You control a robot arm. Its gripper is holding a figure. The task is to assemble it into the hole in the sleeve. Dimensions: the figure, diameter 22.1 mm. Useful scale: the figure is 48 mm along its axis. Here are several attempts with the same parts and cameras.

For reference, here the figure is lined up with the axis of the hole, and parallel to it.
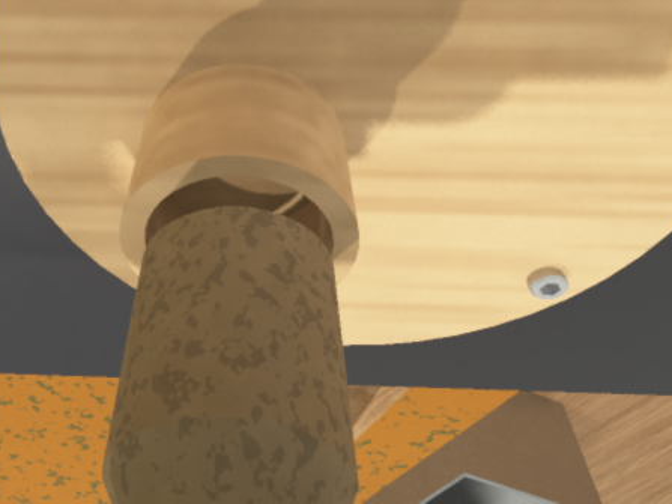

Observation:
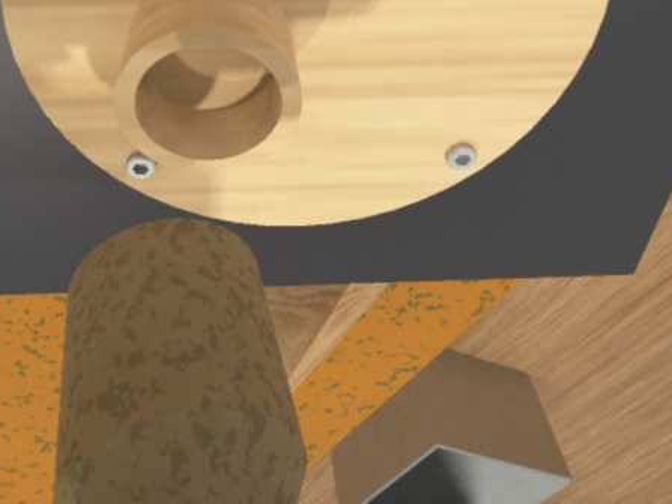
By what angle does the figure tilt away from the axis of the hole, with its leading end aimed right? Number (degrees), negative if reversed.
-8.8

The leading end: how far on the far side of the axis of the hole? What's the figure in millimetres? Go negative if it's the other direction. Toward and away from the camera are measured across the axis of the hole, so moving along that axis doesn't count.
3.8

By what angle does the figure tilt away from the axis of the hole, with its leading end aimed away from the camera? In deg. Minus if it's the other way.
5.2
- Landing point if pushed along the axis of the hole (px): (178, 123)

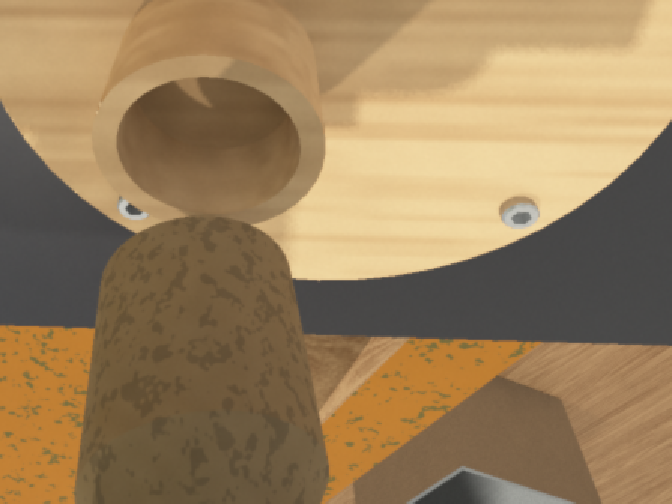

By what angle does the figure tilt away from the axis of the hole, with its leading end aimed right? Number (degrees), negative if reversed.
-6.8

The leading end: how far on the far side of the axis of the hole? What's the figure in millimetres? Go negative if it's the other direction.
10.8

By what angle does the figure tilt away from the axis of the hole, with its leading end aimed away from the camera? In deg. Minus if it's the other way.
4.9
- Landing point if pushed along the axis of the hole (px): (204, 210)
